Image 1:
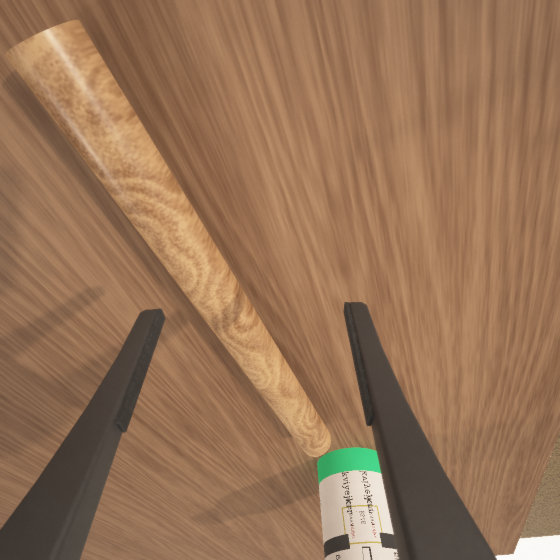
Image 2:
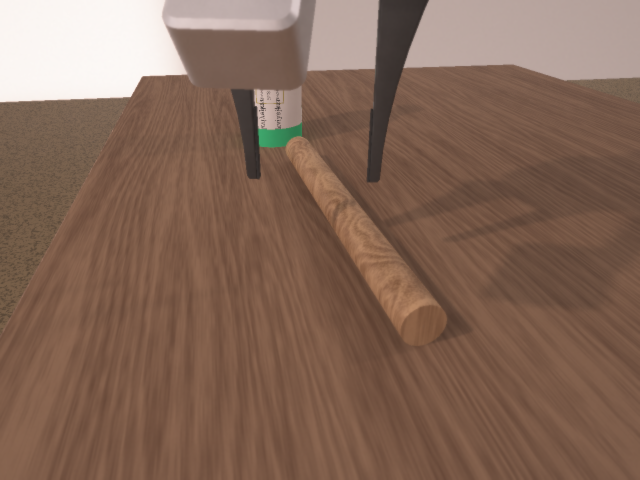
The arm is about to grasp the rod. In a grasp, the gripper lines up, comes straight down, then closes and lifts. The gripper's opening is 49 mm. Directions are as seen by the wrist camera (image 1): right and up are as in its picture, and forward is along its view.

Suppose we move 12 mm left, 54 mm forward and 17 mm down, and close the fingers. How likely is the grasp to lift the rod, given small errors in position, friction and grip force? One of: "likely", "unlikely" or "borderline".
borderline

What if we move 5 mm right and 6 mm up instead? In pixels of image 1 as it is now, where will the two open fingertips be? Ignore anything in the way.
(181, 289) and (361, 283)

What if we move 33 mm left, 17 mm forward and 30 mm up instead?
(79, 213) and (231, 207)
